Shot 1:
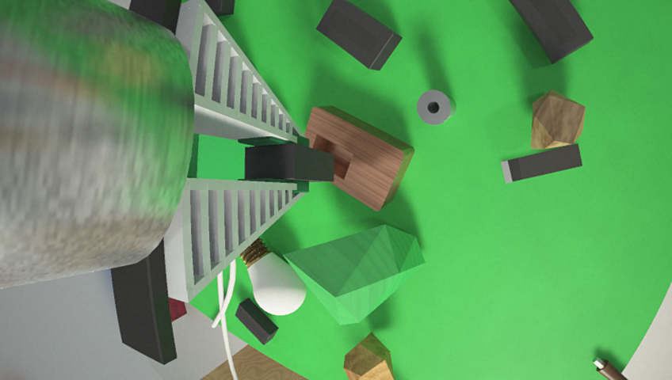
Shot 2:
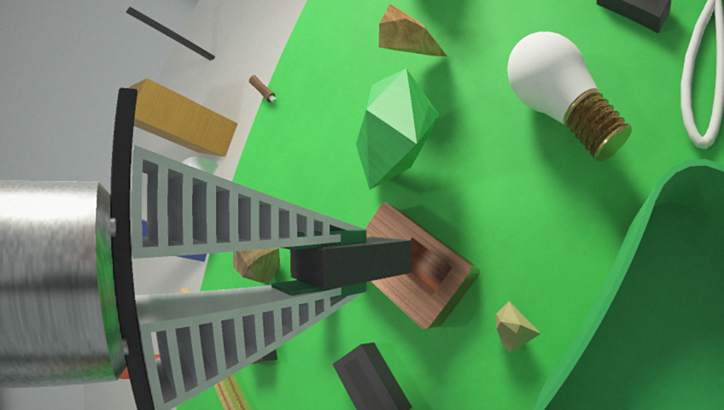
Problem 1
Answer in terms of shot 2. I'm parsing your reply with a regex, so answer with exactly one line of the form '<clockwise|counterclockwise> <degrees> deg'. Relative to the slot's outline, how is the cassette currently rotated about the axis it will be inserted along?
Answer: counterclockwise 29 deg

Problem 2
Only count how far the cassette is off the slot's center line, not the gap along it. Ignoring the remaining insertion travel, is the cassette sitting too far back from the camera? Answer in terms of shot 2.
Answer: Yes.

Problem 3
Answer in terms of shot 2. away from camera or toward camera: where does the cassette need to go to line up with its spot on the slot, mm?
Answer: toward camera, 5.0 mm

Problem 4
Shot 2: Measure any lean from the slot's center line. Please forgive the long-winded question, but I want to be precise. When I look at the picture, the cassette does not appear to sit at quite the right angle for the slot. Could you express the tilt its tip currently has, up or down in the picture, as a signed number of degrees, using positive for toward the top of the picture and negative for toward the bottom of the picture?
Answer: +16°

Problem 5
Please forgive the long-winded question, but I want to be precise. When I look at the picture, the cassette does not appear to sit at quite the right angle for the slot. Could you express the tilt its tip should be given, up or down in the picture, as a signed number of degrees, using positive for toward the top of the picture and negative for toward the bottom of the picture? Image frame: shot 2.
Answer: -16°

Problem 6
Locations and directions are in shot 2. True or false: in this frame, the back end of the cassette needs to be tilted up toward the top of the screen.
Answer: True

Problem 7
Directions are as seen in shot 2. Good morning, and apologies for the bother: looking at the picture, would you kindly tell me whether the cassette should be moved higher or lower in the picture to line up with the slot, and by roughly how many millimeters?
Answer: Lower, by 2.1 mm

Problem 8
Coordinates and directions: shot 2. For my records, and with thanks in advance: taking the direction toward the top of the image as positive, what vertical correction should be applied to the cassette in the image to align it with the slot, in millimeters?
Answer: -2.1 mm

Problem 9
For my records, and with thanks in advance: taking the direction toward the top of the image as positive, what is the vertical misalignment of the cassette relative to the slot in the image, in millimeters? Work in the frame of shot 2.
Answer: +2.1 mm

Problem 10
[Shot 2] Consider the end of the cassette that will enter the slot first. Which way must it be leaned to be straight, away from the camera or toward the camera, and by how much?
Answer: Away from the camera, 12°
